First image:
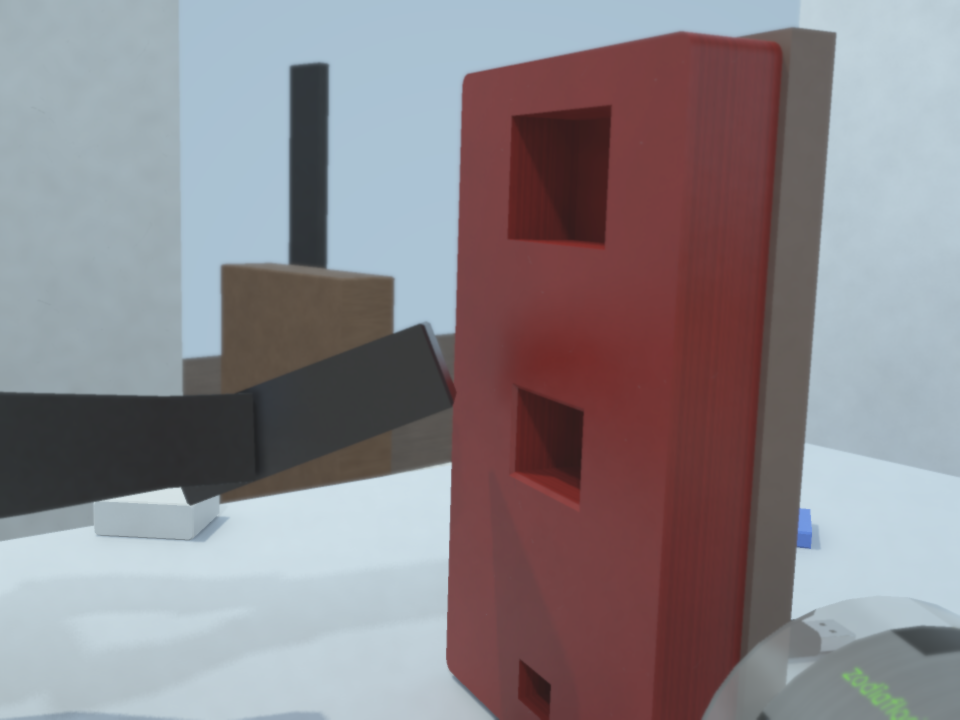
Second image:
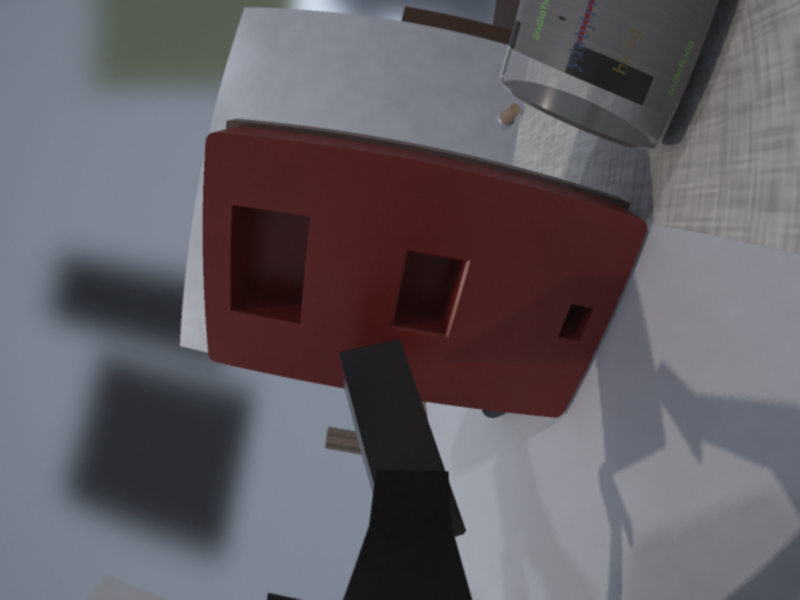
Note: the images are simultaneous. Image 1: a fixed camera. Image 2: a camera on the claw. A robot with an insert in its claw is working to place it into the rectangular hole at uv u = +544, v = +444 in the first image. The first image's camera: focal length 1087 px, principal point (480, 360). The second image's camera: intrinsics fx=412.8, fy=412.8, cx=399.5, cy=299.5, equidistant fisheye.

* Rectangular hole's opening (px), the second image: (428, 295)
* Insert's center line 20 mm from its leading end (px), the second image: (385, 418)
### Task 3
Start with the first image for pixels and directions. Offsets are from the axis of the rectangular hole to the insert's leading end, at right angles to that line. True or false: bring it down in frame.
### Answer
True
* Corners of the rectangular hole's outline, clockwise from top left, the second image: (408, 251), (466, 262), (446, 335), (392, 326)
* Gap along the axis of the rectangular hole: 15.3 mm
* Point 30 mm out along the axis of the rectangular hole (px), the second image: (431, 343)
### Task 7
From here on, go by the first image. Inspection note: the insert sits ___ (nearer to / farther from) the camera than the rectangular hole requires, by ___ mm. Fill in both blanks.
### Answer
Farther from, 18.8 mm
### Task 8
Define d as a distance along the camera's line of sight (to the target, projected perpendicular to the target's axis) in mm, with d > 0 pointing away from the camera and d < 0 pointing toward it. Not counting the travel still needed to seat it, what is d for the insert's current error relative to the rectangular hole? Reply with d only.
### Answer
18.8
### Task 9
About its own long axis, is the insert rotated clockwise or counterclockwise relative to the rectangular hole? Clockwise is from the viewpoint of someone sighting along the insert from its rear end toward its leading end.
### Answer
Counterclockwise
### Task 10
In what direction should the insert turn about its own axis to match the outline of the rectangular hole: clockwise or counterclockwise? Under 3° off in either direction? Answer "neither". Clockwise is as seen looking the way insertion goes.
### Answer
Clockwise
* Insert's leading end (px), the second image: (369, 365)
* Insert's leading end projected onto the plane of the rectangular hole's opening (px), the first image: (500, 358)
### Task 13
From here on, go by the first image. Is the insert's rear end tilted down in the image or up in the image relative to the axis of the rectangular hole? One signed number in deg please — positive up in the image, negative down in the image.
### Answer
-17
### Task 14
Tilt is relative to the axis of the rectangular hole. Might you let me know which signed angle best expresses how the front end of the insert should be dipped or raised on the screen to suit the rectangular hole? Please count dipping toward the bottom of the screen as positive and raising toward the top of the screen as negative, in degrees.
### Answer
+17°
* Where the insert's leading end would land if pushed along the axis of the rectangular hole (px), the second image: (373, 340)
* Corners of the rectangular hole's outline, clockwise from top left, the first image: (514, 387), (581, 412), (577, 506), (511, 472)
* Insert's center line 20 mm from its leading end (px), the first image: (361, 390)
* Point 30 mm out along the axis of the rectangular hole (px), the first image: (419, 454)
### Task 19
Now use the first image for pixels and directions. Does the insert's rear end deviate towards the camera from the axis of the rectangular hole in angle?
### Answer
No
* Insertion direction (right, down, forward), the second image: [0.03, -0.47, 0.88]
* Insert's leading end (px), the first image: (441, 360)
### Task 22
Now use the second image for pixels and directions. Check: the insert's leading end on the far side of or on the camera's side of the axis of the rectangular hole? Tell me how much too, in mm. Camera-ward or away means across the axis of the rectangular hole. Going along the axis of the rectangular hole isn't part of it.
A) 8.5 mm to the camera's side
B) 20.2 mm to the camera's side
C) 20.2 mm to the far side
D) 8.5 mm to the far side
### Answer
C
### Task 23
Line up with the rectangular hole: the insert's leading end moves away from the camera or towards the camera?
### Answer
Towards
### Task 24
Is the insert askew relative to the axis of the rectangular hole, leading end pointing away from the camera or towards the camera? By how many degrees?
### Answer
27° towards
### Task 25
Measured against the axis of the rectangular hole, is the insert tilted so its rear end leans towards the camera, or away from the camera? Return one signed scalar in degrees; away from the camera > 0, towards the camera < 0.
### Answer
27
